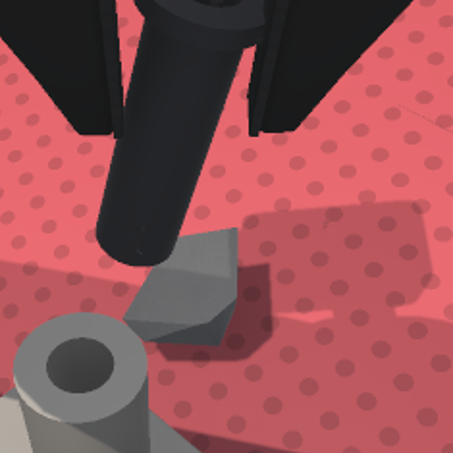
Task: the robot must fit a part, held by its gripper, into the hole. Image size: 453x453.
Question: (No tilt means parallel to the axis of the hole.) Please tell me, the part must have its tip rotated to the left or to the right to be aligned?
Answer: To the right.
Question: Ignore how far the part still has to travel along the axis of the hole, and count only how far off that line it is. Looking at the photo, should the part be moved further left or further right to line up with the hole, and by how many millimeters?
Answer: Further left, 9 mm
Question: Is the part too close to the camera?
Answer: Yes.
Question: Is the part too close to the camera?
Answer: Yes.
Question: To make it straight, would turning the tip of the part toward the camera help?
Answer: Yes
